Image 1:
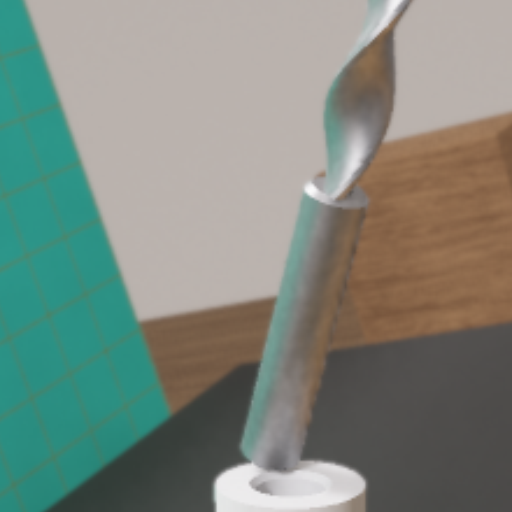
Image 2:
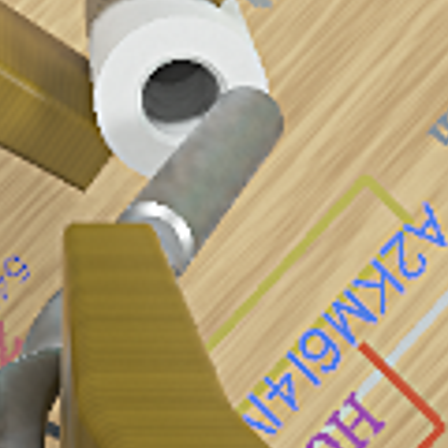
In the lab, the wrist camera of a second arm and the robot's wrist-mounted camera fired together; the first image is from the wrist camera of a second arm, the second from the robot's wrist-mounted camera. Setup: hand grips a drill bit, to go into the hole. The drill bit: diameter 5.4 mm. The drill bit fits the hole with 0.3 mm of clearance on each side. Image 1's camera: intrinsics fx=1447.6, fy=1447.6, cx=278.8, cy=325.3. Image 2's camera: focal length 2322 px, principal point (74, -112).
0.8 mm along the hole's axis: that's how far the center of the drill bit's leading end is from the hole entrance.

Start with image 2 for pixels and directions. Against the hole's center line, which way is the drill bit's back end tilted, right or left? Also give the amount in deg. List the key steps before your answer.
Leading end at (249, 118)
50 mm back along its center line: (27, 402)
If it were straight, that would be at (344, 398)
The difference has a component of 307.3 px left
At about 18.69 px/mm, that's 307.3 / 18.69 = 16.4 mm
Its back end leans asin(16.4 / 50) = 19° that way, so its leading end points right
Answer: 19 deg left
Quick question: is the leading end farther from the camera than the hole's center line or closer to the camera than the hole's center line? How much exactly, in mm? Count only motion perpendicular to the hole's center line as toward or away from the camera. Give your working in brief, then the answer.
Image 2: leading end at (249, 118), hole at (181, 100)
Image 1: leading end at (269, 456), hole at (290, 483)
Let g be the gap along the axis, d the offset away from image 2's camera, and s the offset to the right in image 2
s ≈ 4.4 mm
In image 2 it looks 2.5 mm out along the axis: 0.3 g + 0.95 d - 0.04 s = 2.5
In image 1 it looks 2.3 mm out along the axis: 0.95 g + 0.25 d + 0.2 s = 2.3
Solving: g = 0.8 mm, d = 2.6 mm
Answer: 2.6 mm farther
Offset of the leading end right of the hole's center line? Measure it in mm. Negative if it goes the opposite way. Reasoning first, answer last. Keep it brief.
Leading end at (249, 118), hole at (181, 100)
Gap along the axis ≈ 0.8 mm
Pushed straight in, it lands at (248, 115)
Its miss has a component of 59.7 px right
Scale that way ≈ 13.48 px/mm
Offset = 59.7 / 13.48 = 4.4 mm
Answer: 4.4
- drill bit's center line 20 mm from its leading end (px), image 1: (320, 258)
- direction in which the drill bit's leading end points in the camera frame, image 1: [-0.21, 0.86, 0.46]
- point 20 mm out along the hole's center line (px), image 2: (203, 188)
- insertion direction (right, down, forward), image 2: [-0.03, -0.20, 0.98]
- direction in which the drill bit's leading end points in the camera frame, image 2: [0.31, -0.21, 0.93]
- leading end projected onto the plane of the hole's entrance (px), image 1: (269, 465)
